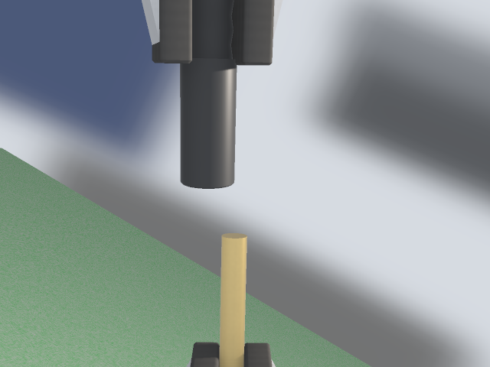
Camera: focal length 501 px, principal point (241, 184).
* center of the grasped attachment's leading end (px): (207, 182)
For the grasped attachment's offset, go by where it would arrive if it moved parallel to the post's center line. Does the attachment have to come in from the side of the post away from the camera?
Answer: Yes
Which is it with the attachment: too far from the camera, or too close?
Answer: Too far from the camera, 2.5 mm.
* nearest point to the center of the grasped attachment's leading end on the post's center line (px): (235, 184)
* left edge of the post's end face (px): (221, 235)
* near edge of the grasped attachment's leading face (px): (206, 189)
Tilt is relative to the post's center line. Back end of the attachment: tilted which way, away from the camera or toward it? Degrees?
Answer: Toward the camera, 7°
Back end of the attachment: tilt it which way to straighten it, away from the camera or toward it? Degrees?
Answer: Away from the camera, 7°
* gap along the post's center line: 10.5 mm
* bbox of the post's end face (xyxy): [221, 233, 247, 238]
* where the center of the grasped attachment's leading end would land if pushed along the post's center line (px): (206, 232)
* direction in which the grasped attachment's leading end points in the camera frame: [-0.02, 0.97, 0.23]
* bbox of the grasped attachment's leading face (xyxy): [180, 177, 234, 189]
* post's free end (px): (234, 235)
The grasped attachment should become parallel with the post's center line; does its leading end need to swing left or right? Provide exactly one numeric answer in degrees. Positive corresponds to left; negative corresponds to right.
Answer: 0
